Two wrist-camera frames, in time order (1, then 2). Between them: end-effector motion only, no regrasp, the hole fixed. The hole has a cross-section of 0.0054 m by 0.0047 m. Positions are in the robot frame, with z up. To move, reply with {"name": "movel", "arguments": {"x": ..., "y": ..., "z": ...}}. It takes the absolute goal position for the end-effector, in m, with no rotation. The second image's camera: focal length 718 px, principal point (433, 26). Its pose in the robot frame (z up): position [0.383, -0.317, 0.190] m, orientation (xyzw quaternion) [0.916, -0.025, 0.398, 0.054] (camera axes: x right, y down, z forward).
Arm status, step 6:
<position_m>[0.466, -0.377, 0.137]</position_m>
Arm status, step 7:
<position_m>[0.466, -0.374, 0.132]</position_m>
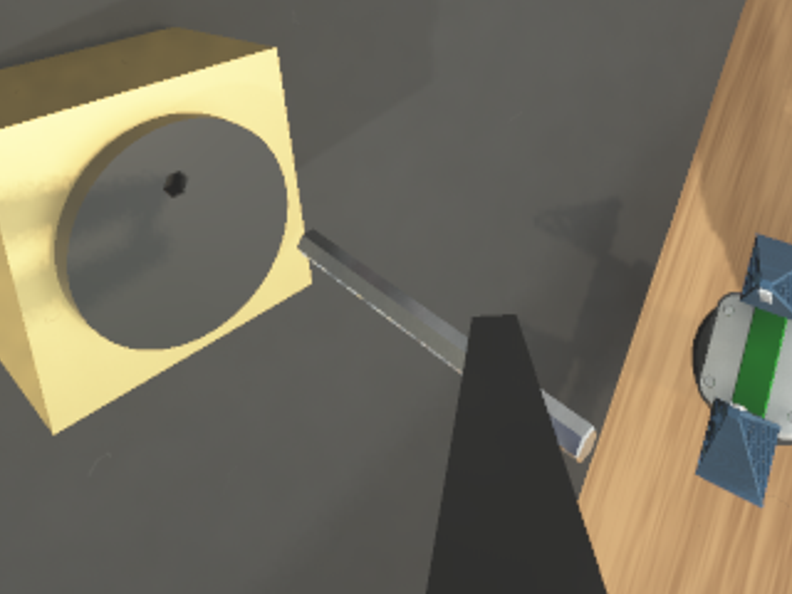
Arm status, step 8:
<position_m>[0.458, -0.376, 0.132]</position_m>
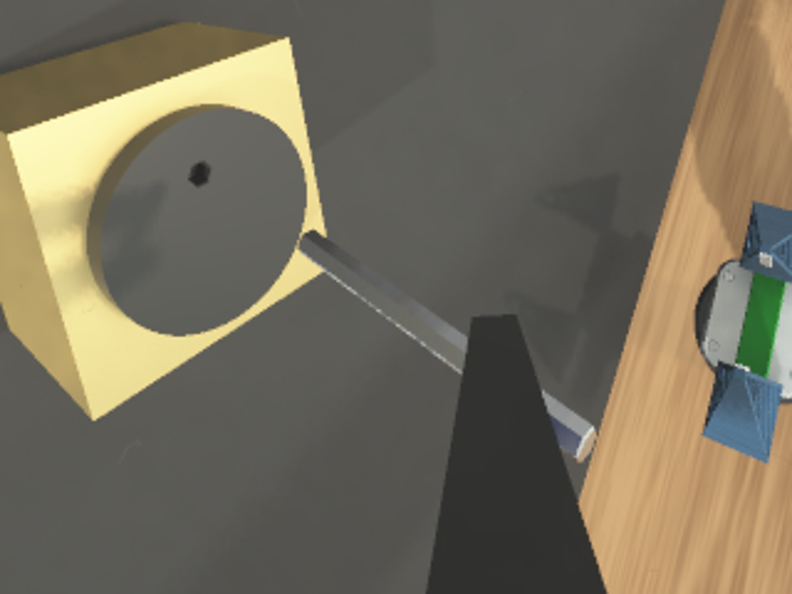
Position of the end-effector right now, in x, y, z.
[0.458, -0.376, 0.132]

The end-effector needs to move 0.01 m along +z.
{"name": "movel", "arguments": {"x": 0.458, "y": -0.376, "z": 0.142}}
